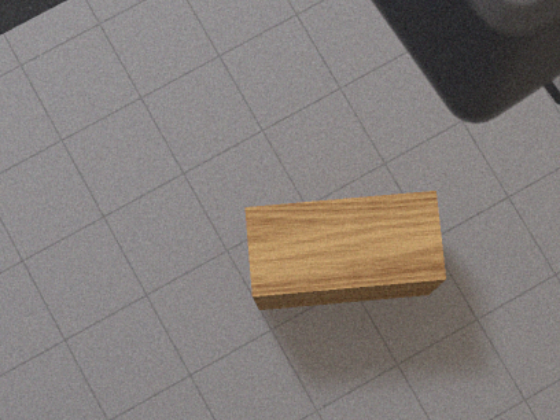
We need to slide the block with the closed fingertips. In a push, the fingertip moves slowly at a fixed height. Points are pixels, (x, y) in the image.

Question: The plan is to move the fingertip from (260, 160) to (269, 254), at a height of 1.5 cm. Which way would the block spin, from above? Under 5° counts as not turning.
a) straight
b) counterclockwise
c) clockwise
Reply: b
